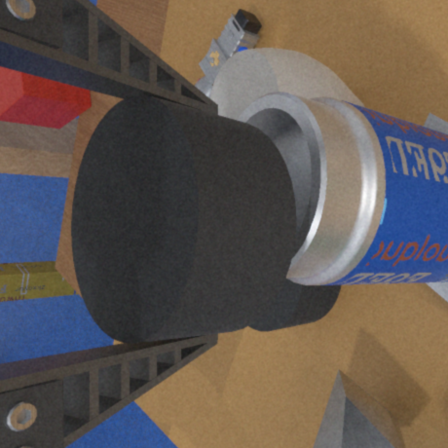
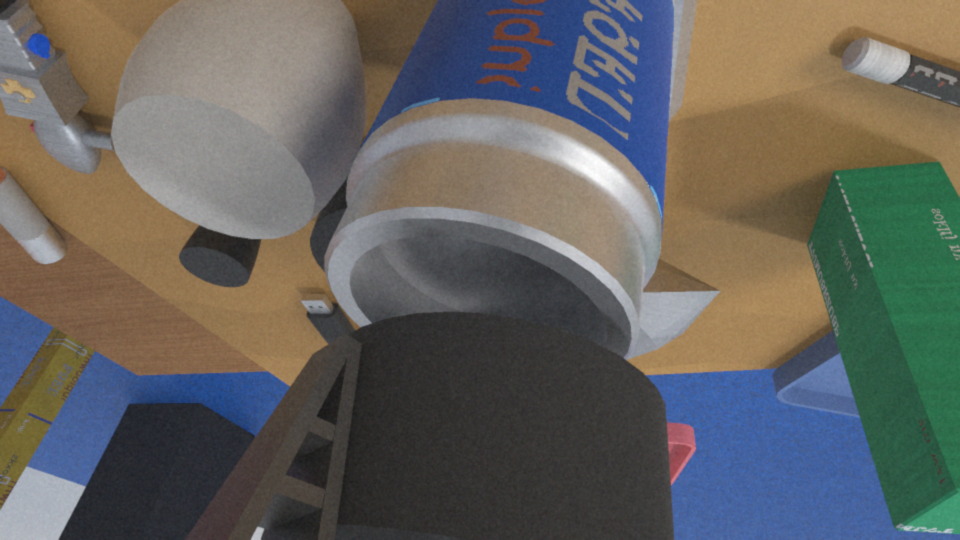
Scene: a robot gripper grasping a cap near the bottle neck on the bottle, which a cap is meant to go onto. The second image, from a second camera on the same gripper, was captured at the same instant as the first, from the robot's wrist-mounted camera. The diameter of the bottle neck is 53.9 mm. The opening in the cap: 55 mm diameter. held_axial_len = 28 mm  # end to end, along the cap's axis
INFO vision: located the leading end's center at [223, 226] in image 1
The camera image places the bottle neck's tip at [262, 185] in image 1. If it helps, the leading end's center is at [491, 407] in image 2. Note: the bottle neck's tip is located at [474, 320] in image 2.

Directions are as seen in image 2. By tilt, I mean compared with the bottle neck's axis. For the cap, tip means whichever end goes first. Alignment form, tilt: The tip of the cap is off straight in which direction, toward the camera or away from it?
The tip is off straight by 4° away from the camera.
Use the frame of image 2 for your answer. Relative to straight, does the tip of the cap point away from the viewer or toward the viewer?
away
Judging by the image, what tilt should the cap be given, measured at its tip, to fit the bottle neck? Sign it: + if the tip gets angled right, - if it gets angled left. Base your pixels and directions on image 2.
4°
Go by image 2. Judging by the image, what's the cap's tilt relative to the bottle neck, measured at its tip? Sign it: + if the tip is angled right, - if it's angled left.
-4°
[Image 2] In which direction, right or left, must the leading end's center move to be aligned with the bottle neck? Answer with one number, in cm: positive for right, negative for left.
-0.65
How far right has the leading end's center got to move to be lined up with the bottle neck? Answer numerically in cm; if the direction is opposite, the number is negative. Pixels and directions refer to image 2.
-0.65
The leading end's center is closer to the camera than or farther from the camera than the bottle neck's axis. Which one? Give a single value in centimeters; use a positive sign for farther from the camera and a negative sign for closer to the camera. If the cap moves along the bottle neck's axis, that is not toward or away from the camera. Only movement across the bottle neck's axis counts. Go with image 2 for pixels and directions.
1.15
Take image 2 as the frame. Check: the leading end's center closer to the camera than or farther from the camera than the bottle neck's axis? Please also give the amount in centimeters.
1.15 cm farther
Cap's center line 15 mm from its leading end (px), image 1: [175, 223]
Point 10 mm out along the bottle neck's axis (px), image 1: [231, 180]
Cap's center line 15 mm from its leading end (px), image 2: [477, 494]
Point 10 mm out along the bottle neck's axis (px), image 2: [459, 373]
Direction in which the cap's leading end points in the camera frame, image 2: [0.15, -0.77, 0.62]
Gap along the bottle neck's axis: 0.98 cm
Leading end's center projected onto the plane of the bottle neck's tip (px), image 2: [502, 358]
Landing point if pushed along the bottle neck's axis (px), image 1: [252, 228]
